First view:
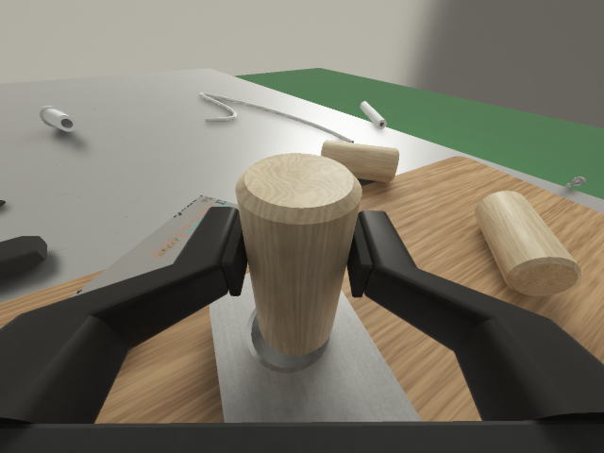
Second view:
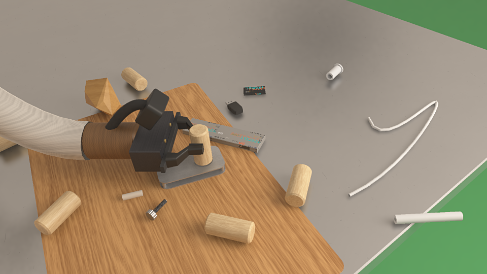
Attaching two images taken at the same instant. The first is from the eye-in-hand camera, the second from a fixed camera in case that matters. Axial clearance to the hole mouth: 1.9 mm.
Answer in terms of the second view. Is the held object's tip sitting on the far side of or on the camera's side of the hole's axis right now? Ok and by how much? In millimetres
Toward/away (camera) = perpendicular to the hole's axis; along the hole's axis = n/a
camera's side, 3 mm
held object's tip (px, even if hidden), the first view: (296, 319)
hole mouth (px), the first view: (288, 326)
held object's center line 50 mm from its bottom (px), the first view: (299, 204)
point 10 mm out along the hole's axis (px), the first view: (288, 311)
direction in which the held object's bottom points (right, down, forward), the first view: [-0.04, 0.76, 0.65]
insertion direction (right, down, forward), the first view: [-0.04, 0.76, 0.65]
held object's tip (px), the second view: (203, 160)
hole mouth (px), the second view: (202, 159)
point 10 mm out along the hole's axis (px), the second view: (201, 154)
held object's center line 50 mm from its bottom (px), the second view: (198, 133)
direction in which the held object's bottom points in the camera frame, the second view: [0.06, 0.76, 0.65]
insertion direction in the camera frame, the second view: [0.06, 0.76, 0.65]
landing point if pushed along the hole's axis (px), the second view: (203, 161)
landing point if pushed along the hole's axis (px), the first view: (296, 322)
